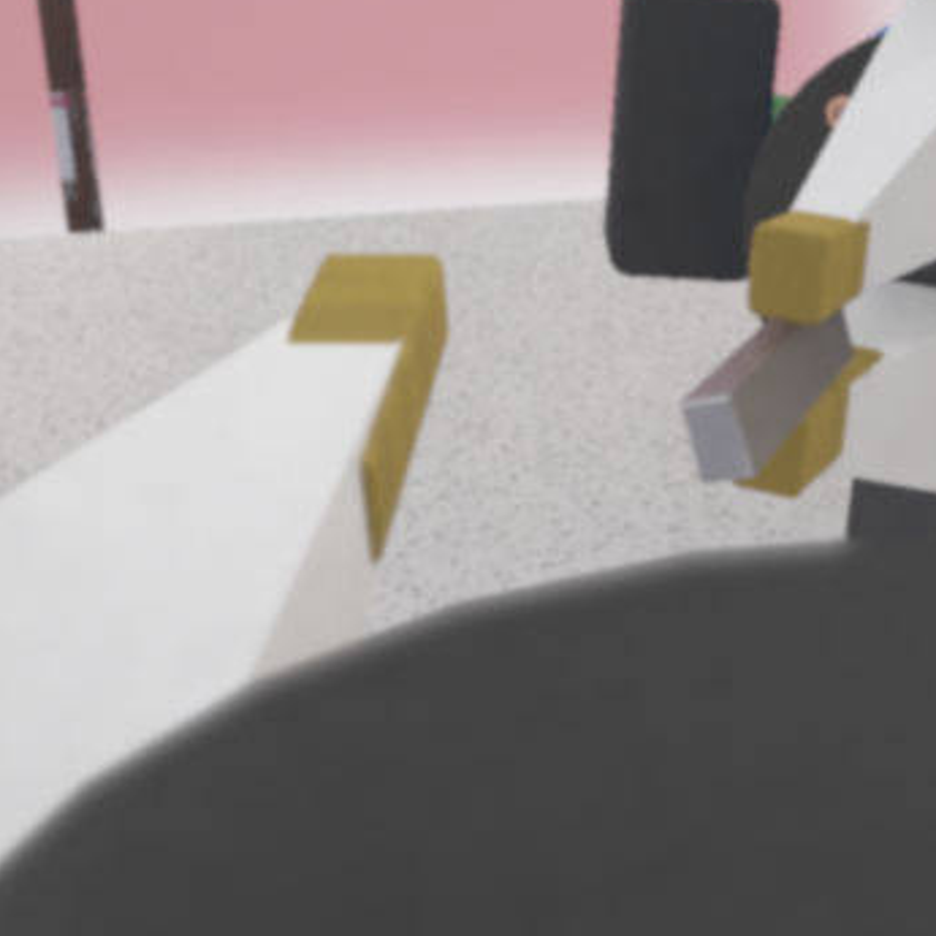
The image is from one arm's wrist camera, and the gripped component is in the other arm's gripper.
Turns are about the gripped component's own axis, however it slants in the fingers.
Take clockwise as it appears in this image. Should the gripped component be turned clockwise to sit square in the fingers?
yes

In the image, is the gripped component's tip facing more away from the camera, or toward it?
toward

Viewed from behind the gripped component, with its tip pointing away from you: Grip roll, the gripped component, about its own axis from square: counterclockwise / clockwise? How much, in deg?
clockwise, 20°

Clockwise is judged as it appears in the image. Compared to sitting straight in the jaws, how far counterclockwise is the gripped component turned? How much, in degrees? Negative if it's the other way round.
20

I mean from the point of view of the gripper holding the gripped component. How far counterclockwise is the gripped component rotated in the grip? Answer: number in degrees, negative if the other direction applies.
-20
